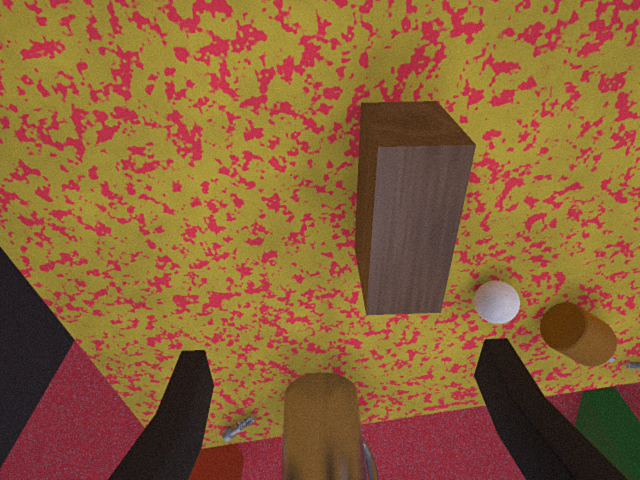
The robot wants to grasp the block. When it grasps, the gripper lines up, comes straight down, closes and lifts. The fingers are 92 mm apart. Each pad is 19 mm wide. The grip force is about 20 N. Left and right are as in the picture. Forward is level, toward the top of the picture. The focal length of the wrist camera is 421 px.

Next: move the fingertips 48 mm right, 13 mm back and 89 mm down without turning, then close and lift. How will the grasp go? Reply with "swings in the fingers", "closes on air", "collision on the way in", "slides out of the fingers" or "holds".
closes on air

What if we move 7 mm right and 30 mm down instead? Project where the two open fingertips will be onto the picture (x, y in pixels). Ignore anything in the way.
(241, 307) and (470, 298)

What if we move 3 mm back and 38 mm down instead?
(227, 300) and (446, 292)

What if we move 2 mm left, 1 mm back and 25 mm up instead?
(186, 442) and (500, 428)

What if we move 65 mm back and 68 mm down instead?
(248, 345) and (412, 339)
